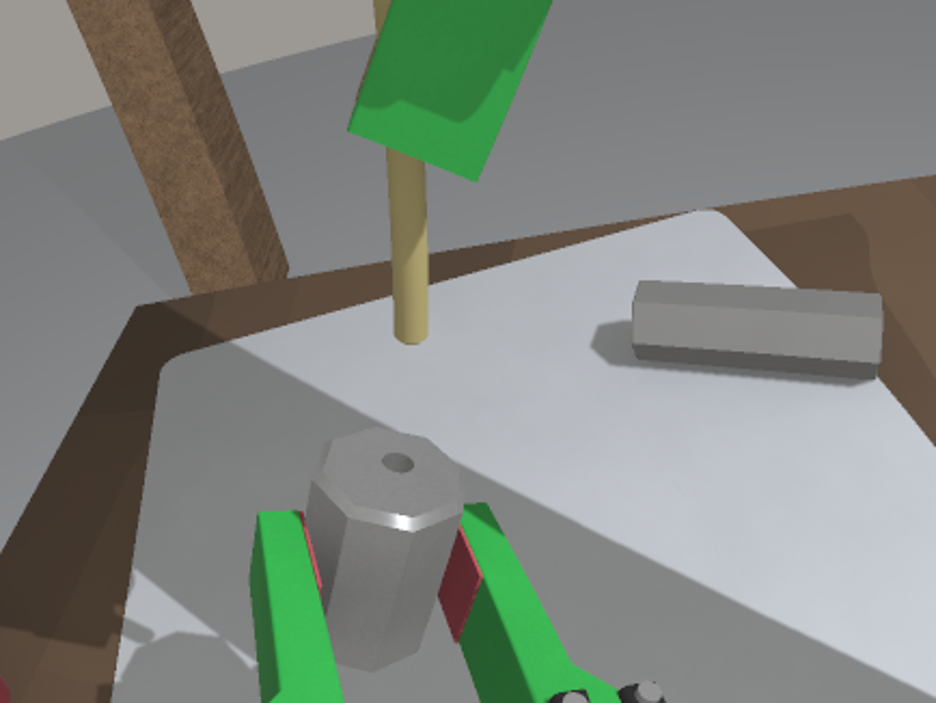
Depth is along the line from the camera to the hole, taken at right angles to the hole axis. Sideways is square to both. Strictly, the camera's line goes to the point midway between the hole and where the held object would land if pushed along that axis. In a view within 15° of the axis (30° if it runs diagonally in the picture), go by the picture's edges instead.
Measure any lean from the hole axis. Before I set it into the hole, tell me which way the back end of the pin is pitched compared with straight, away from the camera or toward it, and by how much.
Toward the camera by 8°
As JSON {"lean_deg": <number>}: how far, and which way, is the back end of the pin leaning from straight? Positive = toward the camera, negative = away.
{"lean_deg": 8}
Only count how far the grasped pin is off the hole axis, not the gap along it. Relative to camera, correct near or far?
Far
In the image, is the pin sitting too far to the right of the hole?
No
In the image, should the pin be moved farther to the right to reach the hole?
Yes
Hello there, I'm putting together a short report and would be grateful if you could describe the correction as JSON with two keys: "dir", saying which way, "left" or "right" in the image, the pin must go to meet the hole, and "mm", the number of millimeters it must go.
{"dir": "right", "mm": 2.2}
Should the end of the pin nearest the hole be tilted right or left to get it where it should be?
left
